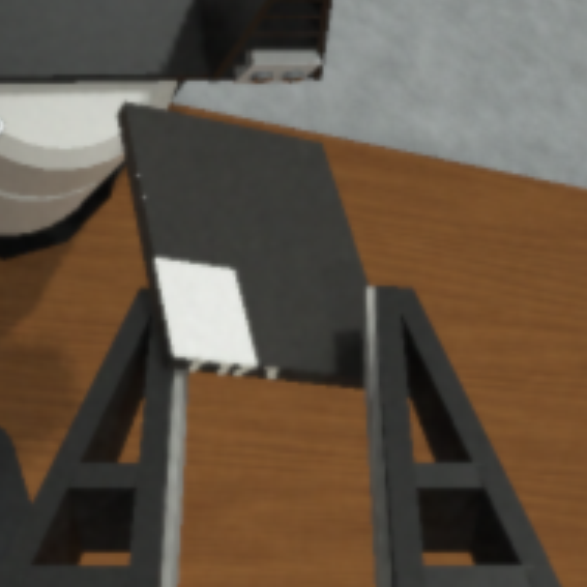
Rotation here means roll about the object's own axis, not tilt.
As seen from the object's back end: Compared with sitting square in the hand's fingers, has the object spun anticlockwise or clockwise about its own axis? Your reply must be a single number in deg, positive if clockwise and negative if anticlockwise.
28

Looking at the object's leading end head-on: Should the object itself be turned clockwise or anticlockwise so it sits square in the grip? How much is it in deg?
28° clockwise
